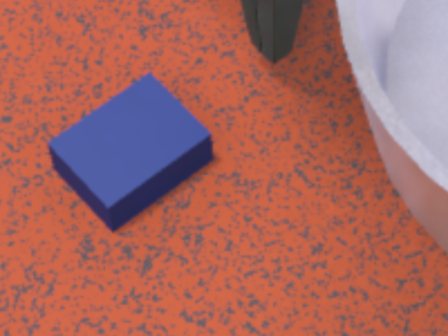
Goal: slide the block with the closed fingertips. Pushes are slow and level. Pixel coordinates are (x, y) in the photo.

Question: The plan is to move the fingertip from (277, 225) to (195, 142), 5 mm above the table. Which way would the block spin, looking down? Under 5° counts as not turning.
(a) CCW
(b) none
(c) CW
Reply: a
